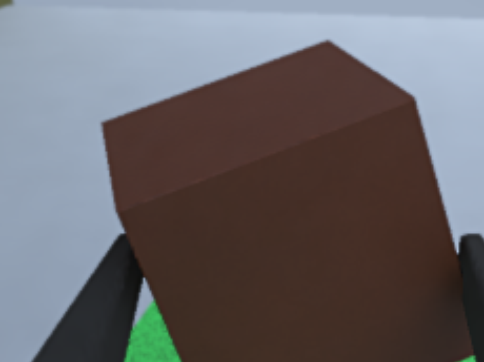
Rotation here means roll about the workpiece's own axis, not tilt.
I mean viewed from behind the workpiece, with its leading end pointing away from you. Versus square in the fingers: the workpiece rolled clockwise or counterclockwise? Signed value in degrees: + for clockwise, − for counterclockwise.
-18
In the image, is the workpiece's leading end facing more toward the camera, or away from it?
Away
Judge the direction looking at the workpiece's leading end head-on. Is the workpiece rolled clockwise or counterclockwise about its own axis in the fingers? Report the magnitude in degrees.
18° clockwise
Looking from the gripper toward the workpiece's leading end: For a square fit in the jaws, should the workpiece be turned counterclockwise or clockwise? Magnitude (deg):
18° clockwise
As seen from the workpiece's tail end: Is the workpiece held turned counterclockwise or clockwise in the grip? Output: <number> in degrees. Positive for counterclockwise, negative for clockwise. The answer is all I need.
18
